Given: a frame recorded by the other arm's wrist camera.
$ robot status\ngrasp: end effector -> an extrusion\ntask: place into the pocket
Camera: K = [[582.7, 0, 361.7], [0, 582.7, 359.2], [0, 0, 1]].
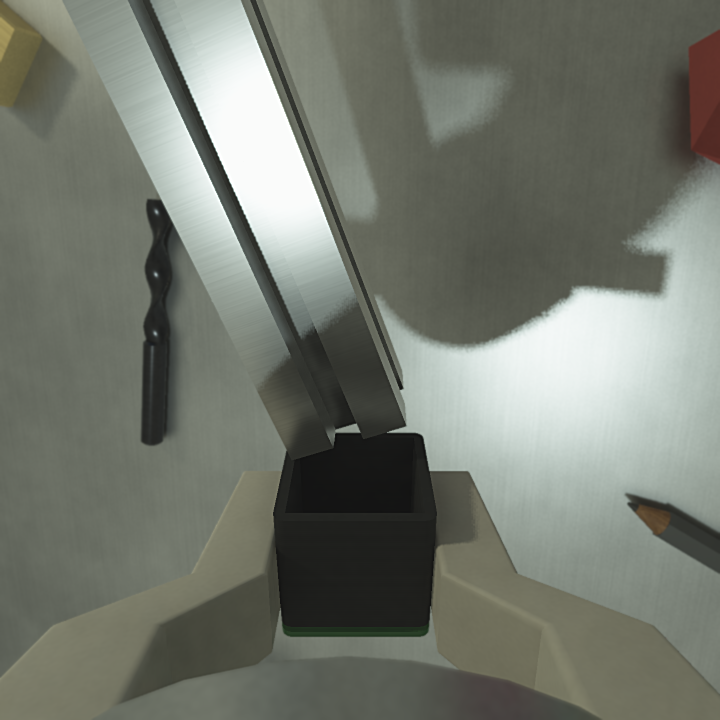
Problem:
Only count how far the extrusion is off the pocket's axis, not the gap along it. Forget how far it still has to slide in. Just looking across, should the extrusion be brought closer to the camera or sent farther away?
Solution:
closer
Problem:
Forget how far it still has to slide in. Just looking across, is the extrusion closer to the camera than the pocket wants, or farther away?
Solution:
farther away
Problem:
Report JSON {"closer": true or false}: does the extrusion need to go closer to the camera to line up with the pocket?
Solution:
{"closer": true}
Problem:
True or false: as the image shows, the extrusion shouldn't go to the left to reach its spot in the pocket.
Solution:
True
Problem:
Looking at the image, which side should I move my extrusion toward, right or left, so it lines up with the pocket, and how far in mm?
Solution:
Right, 0.7 mm
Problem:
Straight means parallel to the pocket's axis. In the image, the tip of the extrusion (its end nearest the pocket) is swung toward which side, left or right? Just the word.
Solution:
right
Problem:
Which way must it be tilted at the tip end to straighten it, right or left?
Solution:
left
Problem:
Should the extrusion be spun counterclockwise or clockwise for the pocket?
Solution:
Counterclockwise
